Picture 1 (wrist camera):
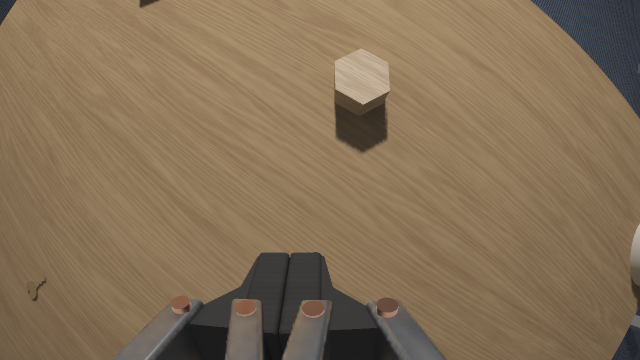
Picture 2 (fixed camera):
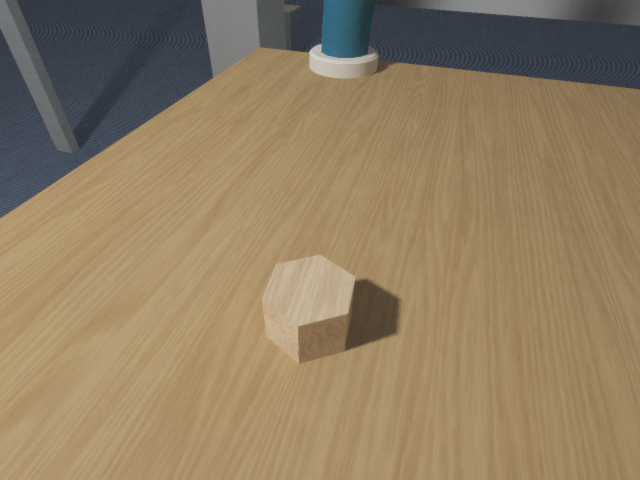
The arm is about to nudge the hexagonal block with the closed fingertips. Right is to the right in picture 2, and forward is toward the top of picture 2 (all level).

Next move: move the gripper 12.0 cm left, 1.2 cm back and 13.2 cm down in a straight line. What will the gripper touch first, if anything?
The hexagonal block
